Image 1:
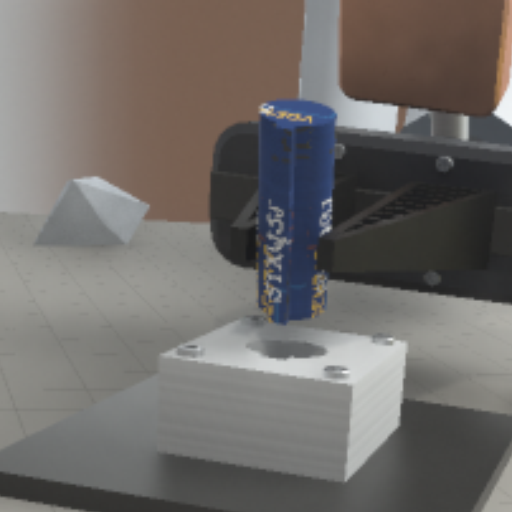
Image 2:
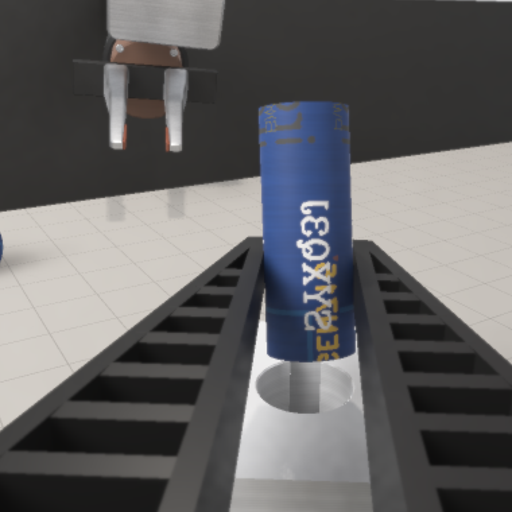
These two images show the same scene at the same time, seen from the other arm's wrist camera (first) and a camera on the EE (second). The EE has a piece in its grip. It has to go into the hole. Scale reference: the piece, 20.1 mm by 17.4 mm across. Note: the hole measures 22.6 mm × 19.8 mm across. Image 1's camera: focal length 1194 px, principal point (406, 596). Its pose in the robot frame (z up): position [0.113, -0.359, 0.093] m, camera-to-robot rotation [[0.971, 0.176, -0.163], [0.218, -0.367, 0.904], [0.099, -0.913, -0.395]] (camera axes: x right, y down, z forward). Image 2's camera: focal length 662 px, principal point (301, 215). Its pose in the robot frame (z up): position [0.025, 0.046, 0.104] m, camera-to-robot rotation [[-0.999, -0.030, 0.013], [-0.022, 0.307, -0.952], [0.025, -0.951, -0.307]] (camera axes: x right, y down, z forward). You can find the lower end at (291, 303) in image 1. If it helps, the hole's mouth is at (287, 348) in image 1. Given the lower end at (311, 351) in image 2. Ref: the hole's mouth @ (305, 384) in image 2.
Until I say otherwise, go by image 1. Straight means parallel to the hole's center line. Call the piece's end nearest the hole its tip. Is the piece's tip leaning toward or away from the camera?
It's leaning away from the camera.
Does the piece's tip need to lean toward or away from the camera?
It needs to lean toward the camera.
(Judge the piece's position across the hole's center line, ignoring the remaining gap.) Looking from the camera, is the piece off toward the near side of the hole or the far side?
Far side
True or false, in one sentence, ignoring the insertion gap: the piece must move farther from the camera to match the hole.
False, it must not move farther from the camera.
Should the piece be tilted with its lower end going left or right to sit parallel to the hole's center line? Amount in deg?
left, 1°
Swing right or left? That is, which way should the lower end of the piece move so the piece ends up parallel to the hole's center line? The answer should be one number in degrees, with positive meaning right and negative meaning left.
-1
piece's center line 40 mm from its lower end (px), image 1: (297, 143)
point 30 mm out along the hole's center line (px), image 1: (294, 224)
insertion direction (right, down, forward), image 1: [-0.10, 0.91, 0.39]
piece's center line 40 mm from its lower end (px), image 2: (304, 145)
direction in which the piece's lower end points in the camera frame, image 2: [0.03, 1.00, 0.02]
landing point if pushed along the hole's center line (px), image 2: (309, 397)
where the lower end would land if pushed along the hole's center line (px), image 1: (289, 344)
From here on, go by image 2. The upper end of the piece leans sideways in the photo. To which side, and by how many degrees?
Left, 4°
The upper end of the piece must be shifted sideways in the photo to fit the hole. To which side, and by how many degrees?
Right, 4°
